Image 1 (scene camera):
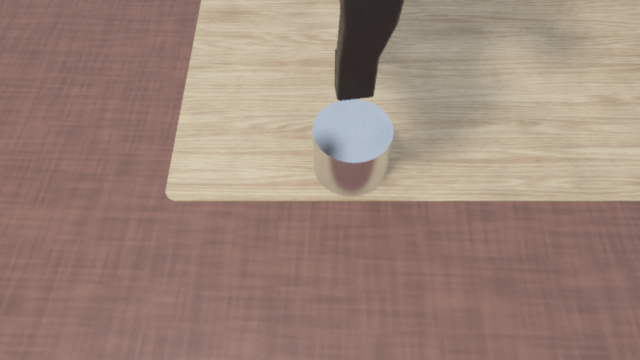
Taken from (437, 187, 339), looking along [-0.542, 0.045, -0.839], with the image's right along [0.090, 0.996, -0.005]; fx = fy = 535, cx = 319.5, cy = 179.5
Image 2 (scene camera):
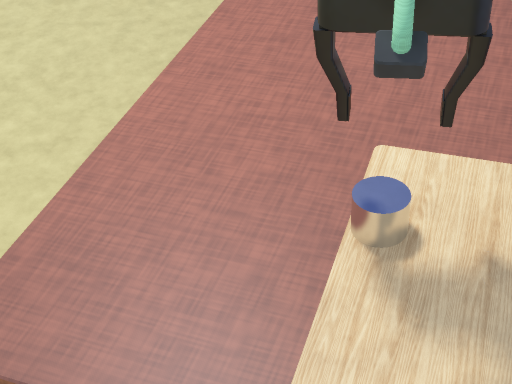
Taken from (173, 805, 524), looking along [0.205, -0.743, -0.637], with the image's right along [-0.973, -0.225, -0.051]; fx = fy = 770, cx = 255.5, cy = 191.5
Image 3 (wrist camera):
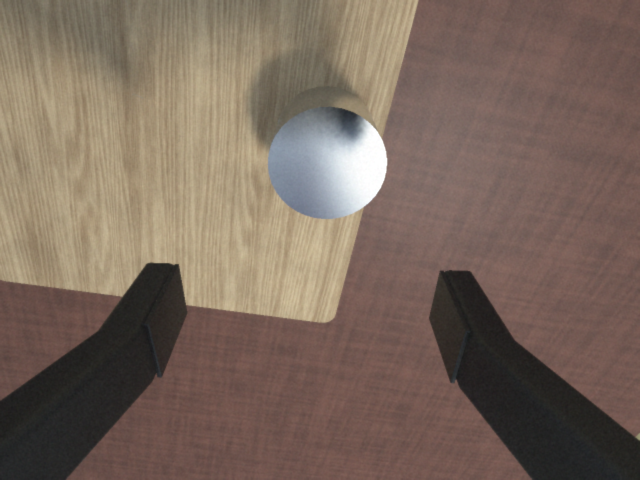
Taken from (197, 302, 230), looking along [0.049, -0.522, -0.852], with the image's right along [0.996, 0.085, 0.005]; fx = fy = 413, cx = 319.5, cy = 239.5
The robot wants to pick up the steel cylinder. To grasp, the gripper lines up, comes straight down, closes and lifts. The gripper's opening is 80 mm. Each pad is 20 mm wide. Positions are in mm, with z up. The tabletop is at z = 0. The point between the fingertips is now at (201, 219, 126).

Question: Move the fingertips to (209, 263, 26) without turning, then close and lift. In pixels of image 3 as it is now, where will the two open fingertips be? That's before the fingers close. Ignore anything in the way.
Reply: (251, 83) and (421, 89)

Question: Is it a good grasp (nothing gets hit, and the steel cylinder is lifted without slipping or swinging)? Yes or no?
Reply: No

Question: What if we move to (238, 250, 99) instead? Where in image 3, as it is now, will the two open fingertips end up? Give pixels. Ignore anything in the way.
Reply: (309, 173) and (542, 180)

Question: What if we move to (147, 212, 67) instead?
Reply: (99, 208) and (280, 213)

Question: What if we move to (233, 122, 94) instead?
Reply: (282, 404) and (438, 407)

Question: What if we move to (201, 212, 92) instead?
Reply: (209, 248) and (409, 253)

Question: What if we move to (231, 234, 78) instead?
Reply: (289, 189) and (486, 195)

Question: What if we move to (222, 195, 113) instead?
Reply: (254, 321) and (464, 326)

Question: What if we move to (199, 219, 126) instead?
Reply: (177, 288) and (427, 294)

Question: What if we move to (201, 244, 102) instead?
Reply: (196, 187) and (433, 194)
